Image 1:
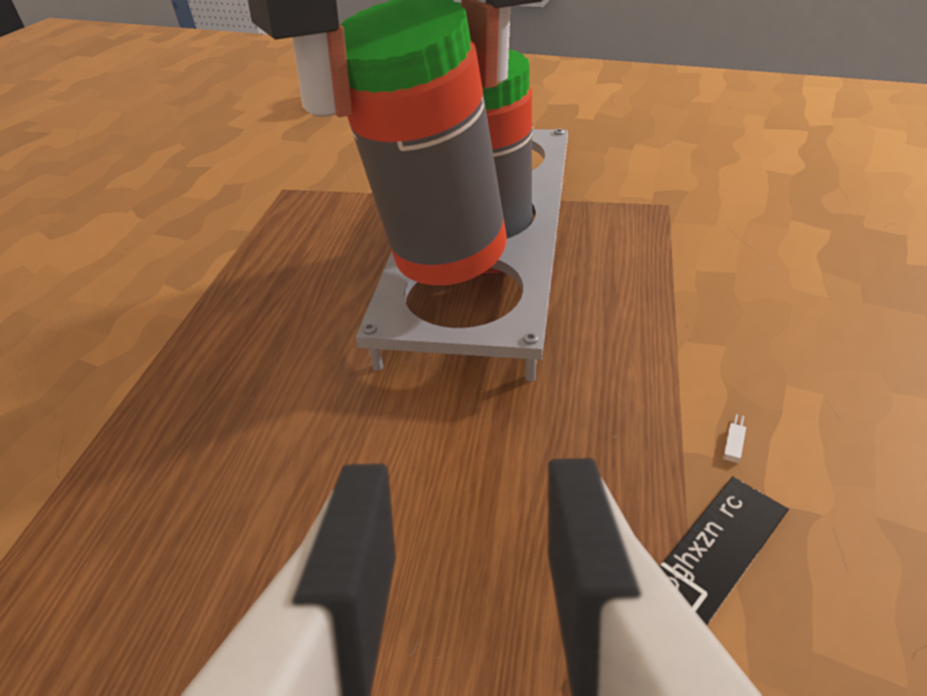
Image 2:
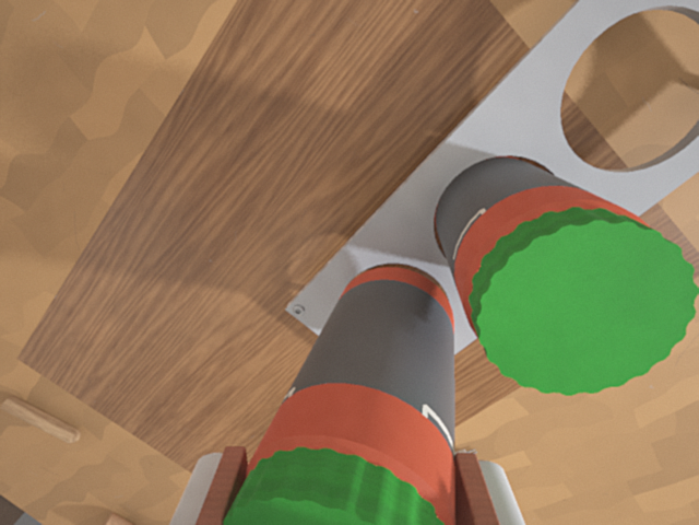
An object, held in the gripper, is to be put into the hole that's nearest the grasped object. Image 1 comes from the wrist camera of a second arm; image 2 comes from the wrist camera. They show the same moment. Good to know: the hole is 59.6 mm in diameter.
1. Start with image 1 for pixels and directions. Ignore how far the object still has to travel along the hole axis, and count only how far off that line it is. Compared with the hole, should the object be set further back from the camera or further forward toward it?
Further forward
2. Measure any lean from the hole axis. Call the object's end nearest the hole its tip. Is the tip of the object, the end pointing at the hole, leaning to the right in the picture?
Yes
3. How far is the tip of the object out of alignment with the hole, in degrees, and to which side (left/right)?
7 degrees, right
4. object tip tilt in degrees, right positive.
7
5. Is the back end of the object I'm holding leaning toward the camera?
Yes.
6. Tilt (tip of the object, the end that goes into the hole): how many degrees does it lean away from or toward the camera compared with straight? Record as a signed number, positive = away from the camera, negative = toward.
5°
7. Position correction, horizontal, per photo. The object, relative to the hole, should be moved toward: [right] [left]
Right
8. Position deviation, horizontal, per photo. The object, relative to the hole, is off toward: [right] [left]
Left
